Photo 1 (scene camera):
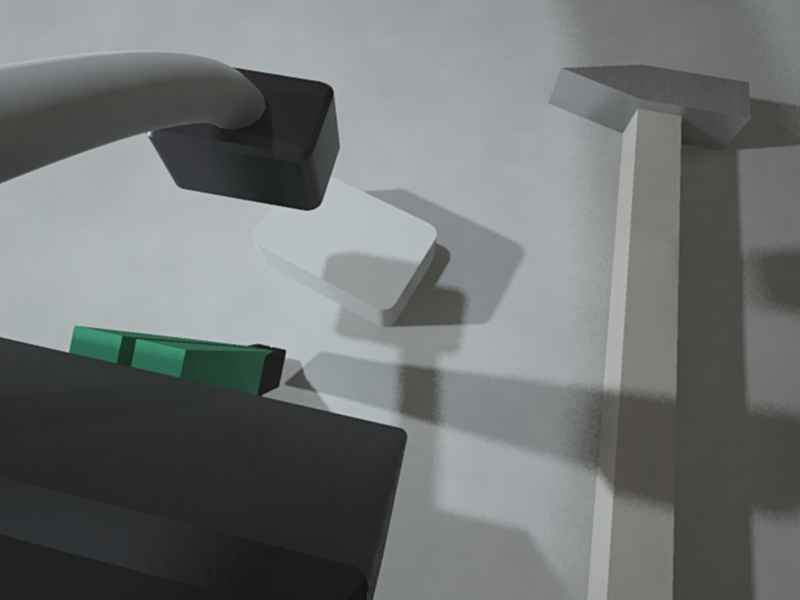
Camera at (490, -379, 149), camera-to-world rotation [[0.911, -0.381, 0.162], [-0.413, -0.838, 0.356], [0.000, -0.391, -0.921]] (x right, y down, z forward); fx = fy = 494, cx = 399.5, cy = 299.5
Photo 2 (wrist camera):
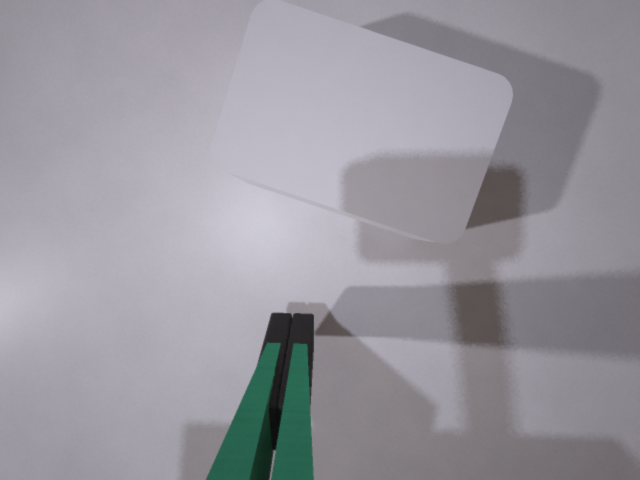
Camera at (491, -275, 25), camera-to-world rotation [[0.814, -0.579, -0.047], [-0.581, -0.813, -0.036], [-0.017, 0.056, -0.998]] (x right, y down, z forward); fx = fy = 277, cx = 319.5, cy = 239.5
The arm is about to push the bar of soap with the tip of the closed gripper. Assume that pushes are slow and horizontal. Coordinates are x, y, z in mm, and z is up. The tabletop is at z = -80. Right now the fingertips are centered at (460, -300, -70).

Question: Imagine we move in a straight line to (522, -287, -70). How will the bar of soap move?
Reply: It slides, and turns counterclockwise by about 25° (seen from above).
